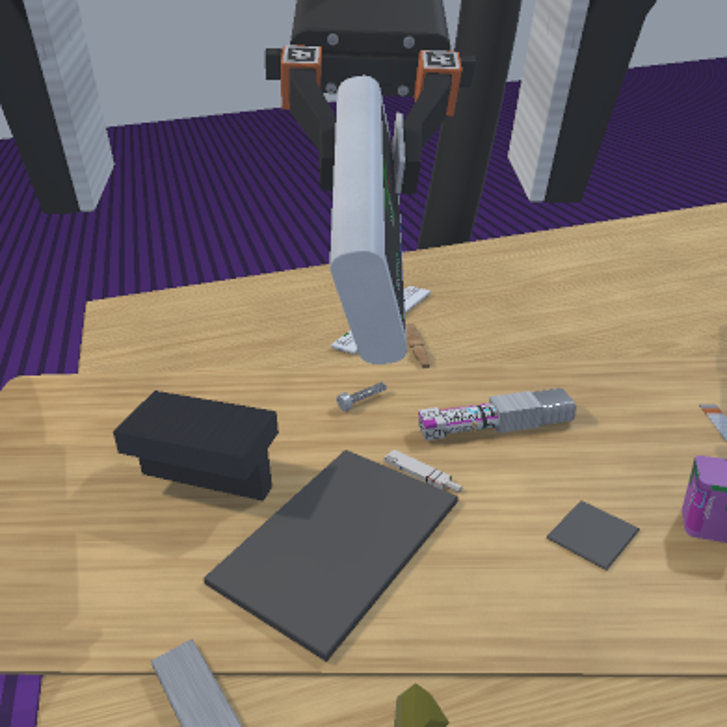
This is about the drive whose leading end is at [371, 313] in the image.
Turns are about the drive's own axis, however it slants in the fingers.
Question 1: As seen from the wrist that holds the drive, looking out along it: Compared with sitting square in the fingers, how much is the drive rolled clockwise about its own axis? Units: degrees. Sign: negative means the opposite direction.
16
